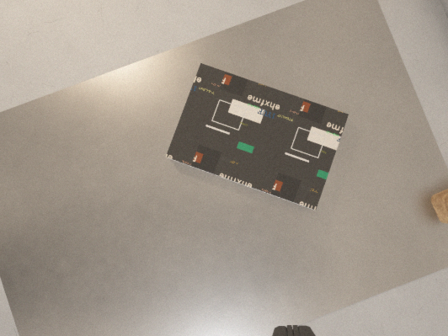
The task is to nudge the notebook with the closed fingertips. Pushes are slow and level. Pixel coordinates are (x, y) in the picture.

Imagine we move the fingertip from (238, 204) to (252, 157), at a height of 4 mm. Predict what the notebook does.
It slides along with almost no turn.
